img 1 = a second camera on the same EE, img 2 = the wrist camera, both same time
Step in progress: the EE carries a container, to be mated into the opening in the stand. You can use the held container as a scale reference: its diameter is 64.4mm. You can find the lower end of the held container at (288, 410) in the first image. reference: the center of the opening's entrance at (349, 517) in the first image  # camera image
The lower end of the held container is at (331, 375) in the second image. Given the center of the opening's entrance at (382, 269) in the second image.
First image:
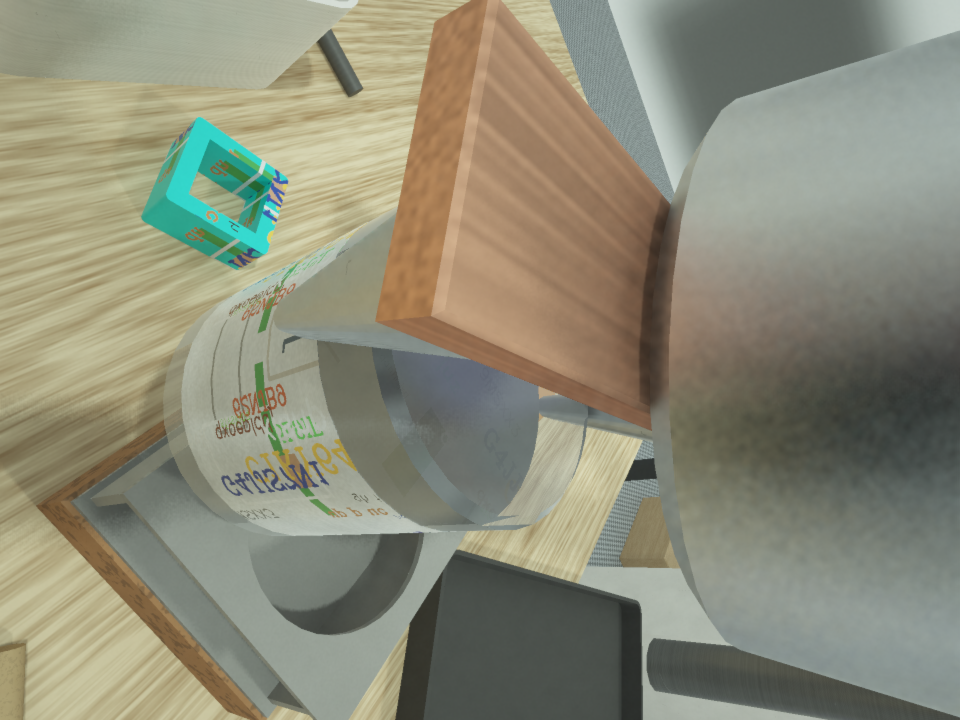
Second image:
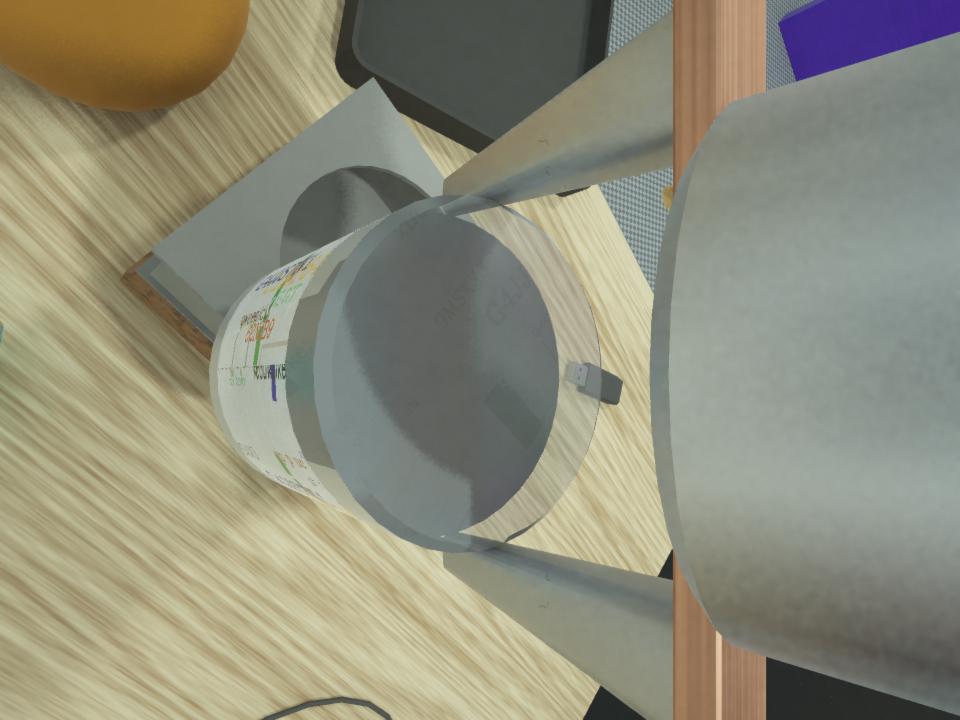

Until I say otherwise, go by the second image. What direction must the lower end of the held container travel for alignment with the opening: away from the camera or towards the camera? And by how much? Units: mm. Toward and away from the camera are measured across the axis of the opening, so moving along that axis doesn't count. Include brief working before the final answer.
The second image: leading end at (331, 375), opening at (382, 269)
The first image: leading end at (288, 410), opening at (349, 517)
Let g be the gap along the axis, d the offset away from the second image's camera, and s the offset downward in the second image
s ≈ 28.9 mm
In the second image it looks -23.6 mm out along the axis: 0.49 g + 0.86 d - 0.13 s = -23.6
In the first image it looks -28.4 mm across the axis (down is positive): 0.99 d + 0.14 s = -28.4
Solving: g = 17.0 mm, d = -32.8 mm
So: 32.8 mm away
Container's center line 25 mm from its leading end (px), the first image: (348, 394)
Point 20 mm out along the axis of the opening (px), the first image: (392, 514)
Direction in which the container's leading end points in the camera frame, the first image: [-0.78, 0.19, 0.60]
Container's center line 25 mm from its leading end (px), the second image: (371, 375)
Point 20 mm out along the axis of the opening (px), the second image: (413, 259)
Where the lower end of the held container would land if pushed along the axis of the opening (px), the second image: (309, 375)
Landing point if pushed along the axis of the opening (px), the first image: (254, 419)
